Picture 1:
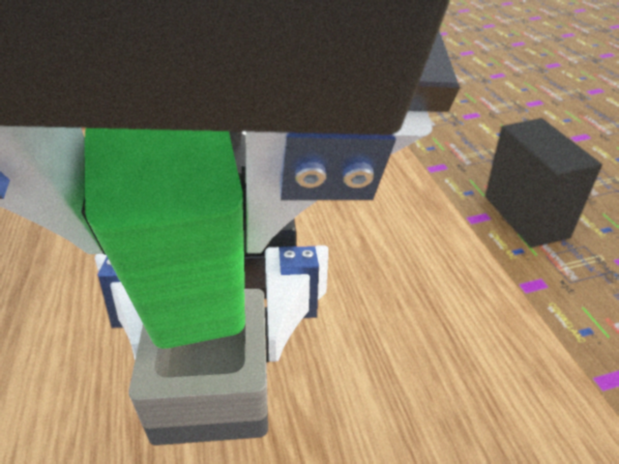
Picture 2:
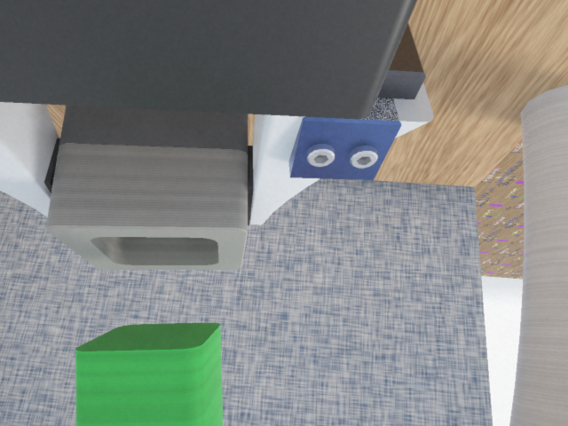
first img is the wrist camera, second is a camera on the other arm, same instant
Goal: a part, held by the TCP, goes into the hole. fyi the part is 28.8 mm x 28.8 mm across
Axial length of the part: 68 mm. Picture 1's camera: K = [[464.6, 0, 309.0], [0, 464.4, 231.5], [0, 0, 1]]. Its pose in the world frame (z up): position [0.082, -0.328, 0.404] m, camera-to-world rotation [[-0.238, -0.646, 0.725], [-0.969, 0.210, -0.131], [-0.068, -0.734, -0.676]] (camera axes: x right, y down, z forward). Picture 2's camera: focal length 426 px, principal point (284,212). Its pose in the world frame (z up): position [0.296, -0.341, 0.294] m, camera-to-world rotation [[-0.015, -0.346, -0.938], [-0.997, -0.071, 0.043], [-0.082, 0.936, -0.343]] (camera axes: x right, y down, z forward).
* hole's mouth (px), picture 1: (202,337)
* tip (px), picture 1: (195,299)
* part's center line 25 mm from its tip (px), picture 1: (186,262)
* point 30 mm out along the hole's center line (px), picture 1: (191,280)
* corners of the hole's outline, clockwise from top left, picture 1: (164,306), (245,302), (245,372), (152,378)
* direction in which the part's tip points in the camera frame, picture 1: [-0.11, 0.53, 0.84]
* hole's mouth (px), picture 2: (161,252)
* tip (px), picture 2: (155,335)
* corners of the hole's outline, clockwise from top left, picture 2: (84,236), (217,237), (219,265), (116,265)
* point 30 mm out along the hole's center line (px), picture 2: (153,373)
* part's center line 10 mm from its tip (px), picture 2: (156,375)
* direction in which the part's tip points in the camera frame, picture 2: [-0.03, -1.00, 0.06]
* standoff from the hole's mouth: 21.0 mm
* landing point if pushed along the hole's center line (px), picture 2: (161,253)
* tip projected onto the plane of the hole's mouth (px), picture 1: (202,337)

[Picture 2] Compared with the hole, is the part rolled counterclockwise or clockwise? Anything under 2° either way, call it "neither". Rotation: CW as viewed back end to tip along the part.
counterclockwise

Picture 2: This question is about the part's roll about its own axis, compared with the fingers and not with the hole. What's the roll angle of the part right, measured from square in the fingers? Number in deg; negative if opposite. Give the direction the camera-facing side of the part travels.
-10

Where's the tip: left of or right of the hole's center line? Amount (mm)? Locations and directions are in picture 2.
0.0 mm

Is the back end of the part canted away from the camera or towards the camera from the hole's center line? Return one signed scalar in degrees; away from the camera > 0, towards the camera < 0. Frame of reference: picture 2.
+15

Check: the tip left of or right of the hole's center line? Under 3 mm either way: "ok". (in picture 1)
ok
